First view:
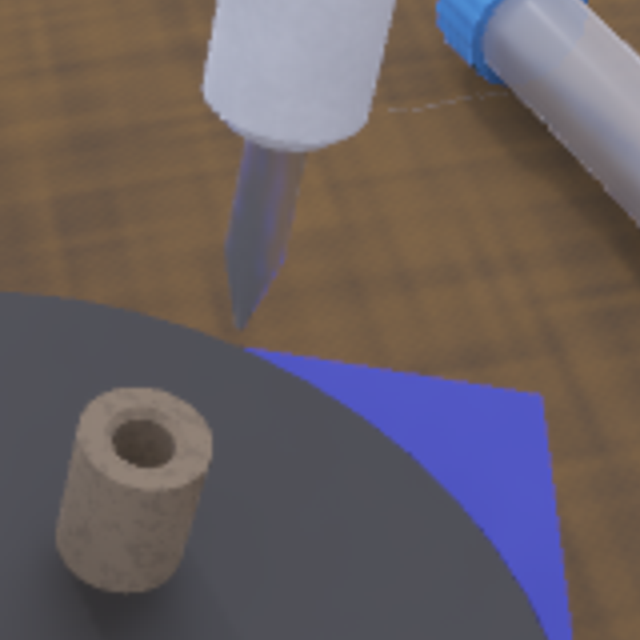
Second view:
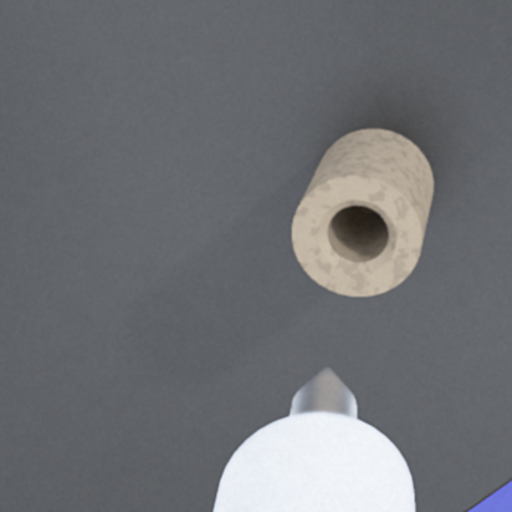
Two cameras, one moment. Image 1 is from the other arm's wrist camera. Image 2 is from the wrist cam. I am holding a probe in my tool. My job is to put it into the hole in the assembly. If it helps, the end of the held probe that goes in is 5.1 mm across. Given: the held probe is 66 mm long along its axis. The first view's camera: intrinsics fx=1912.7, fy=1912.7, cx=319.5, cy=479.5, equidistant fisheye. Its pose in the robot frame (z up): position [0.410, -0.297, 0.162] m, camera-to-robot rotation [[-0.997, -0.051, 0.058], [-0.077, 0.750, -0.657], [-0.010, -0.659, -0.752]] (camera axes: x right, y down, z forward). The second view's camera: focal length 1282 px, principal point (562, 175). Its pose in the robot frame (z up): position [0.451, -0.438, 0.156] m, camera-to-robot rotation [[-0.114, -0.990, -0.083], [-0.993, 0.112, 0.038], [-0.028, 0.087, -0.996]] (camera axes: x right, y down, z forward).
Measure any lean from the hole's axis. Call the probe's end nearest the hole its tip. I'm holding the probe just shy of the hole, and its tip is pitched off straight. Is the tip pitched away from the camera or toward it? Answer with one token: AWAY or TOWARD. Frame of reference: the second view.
AWAY
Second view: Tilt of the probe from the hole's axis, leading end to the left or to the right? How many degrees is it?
5.2° left
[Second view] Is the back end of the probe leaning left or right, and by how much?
Right, 5.2°
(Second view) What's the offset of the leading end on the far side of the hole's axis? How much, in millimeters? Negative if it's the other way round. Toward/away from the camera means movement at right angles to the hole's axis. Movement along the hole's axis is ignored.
+5.3
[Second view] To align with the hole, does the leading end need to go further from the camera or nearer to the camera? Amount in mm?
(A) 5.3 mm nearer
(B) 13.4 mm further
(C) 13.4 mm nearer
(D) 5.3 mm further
A
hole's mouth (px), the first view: (145, 437)
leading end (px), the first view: (239, 326)
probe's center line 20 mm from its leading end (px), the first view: (280, 126)
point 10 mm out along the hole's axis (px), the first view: (165, 362)
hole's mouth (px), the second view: (357, 237)
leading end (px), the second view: (327, 371)
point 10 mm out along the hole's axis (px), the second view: (342, 278)
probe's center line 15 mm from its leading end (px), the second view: (320, 451)
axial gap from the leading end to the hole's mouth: 17.3 mm
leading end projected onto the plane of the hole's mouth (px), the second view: (353, 288)
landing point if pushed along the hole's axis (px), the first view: (200, 459)
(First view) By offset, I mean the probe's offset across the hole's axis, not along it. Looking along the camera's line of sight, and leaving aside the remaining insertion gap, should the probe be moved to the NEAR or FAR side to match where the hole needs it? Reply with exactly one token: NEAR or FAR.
FAR
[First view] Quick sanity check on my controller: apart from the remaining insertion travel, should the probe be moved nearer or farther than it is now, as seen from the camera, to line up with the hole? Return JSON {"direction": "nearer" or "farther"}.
{"direction": "farther"}
